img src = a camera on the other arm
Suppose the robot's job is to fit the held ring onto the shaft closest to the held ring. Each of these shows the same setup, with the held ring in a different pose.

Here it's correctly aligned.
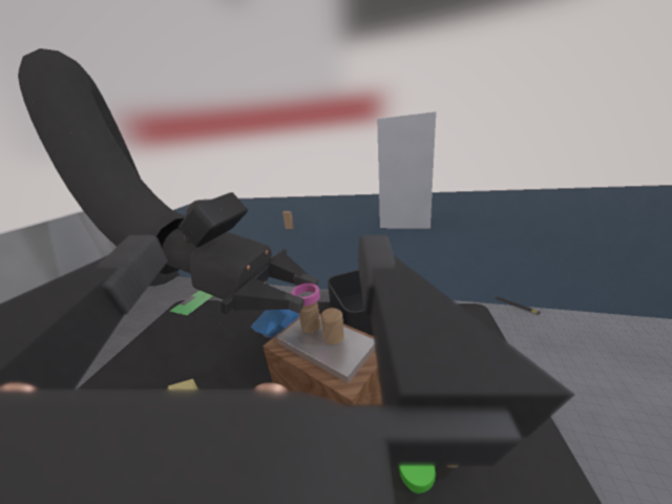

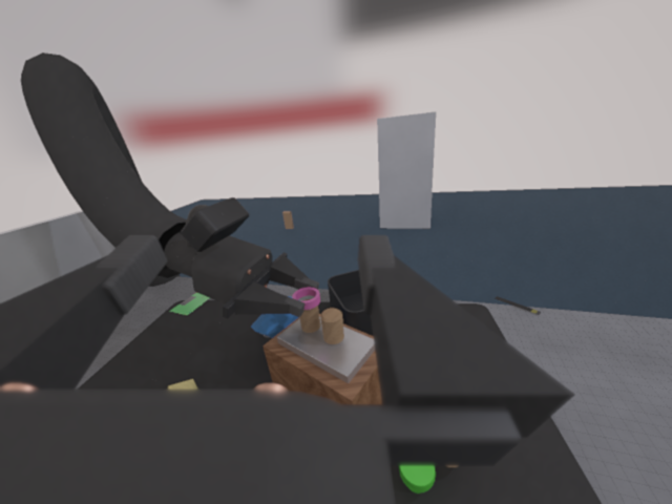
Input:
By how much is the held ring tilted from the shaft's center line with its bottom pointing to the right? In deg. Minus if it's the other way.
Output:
0
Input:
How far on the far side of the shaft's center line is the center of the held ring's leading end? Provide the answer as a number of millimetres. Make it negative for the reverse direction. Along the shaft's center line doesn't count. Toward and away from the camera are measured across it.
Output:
0
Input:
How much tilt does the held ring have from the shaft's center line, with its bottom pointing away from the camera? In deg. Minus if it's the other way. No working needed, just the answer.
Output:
0
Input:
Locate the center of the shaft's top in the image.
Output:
(307, 304)
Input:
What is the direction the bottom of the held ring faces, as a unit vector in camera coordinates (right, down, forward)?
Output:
[0.10, 0.90, 0.41]
